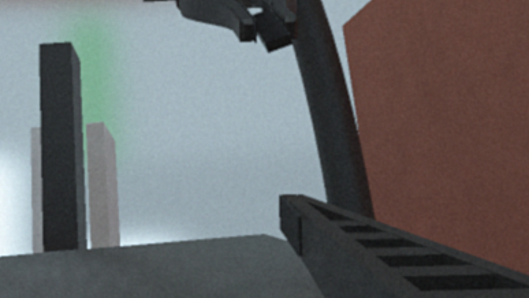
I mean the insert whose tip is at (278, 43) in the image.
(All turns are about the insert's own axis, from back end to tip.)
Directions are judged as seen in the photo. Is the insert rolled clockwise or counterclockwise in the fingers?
counterclockwise
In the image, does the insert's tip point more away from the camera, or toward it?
toward
